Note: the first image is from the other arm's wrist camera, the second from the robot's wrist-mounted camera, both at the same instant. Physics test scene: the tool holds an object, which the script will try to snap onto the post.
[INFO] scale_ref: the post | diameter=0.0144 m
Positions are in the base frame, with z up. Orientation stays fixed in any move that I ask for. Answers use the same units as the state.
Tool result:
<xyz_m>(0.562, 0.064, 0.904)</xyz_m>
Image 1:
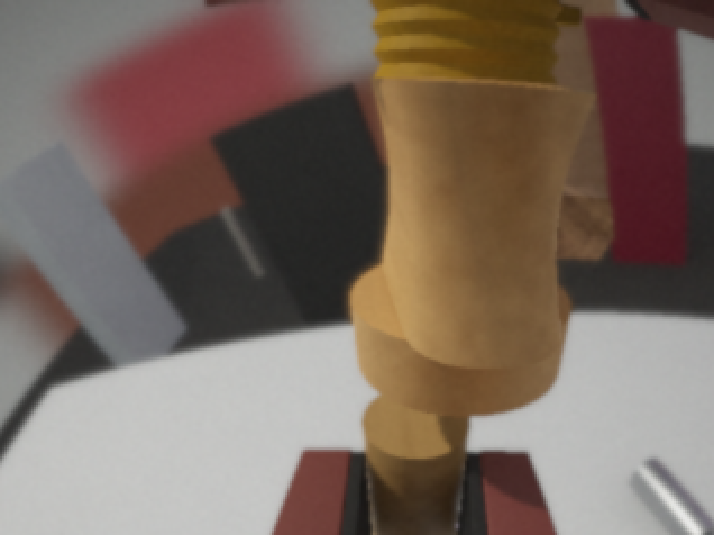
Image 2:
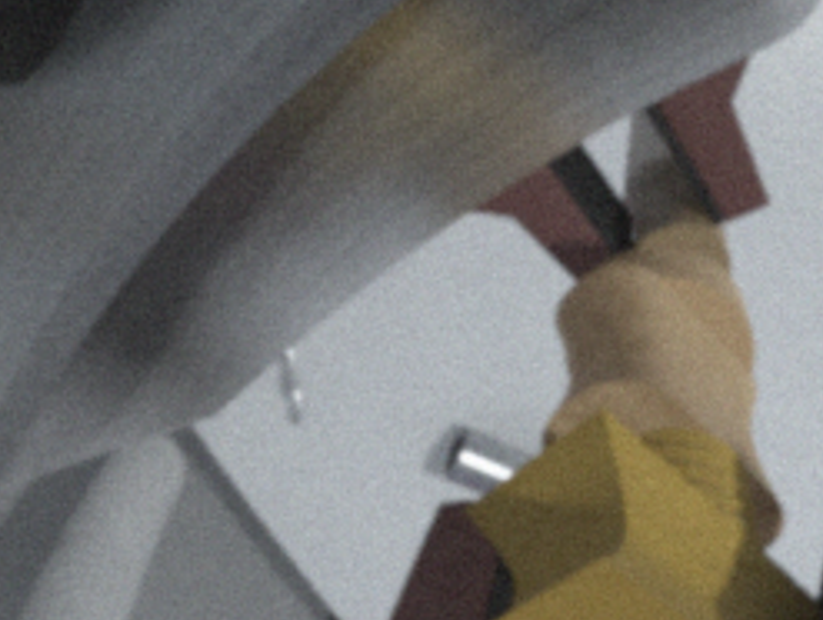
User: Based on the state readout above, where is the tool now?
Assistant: (0.562, 0.064, 0.904)
